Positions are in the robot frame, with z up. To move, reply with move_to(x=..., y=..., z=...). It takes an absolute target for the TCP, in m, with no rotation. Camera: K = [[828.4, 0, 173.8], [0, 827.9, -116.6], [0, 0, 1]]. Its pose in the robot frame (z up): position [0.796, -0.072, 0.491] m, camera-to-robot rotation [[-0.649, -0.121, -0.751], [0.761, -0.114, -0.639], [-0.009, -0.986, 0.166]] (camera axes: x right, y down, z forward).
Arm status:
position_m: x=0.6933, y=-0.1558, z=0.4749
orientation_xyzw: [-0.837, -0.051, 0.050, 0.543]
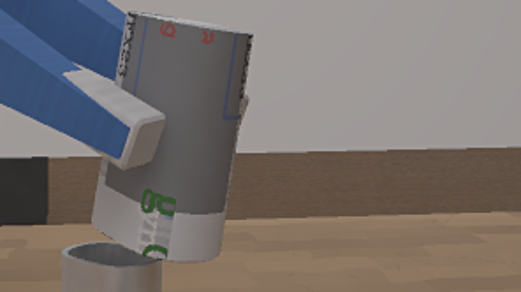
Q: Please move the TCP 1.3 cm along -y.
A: move_to(x=0.6933, y=-0.1688, z=0.4749)
